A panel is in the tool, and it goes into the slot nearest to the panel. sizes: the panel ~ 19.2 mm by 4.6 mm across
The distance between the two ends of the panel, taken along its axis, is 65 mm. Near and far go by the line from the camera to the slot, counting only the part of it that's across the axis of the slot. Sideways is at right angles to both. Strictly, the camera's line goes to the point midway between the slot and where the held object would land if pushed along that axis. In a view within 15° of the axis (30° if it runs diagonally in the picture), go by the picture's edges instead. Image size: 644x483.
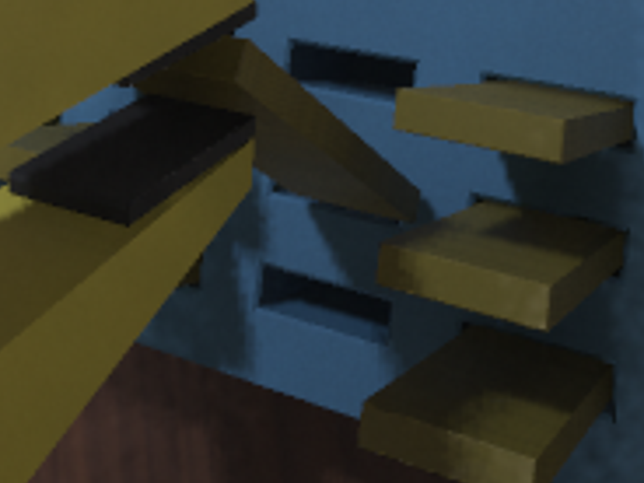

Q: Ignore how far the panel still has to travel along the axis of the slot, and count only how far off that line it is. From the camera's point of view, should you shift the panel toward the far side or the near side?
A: The far side
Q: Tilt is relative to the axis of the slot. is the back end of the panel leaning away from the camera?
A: no
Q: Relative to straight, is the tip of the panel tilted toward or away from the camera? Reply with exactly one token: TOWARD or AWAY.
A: AWAY
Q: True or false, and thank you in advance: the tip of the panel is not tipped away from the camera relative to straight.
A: False
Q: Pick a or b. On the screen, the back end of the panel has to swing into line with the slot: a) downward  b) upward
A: a
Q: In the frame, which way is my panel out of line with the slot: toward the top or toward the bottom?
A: bottom
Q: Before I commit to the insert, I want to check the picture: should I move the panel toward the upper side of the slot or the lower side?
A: Move it toward the upper side in the picture.
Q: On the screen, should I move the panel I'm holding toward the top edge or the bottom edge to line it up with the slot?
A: top
